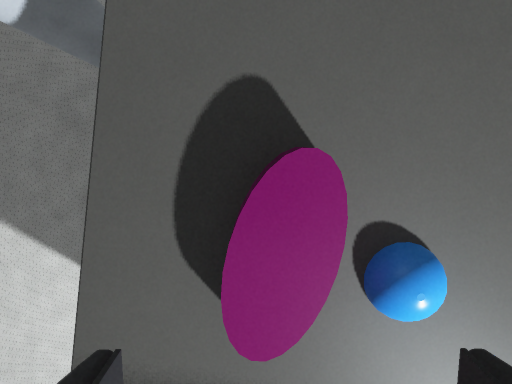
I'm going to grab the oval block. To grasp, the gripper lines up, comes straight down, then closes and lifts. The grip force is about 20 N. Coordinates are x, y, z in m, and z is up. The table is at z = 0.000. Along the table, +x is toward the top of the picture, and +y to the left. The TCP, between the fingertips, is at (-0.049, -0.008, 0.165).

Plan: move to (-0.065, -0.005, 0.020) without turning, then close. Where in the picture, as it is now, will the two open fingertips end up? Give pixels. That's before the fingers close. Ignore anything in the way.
(196, 260) and (337, 259)

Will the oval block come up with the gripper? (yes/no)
yes

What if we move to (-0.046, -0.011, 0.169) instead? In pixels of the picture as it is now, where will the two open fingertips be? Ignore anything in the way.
(128, 366) and (474, 365)

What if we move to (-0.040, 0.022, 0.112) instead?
(102, 275) and (327, 274)

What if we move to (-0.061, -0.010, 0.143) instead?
(153, 358) and (426, 357)

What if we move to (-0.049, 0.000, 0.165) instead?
(97, 369) and (431, 368)

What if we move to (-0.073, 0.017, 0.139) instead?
(89, 380) and (350, 380)

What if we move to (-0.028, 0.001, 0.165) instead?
(89, 306) and (432, 305)
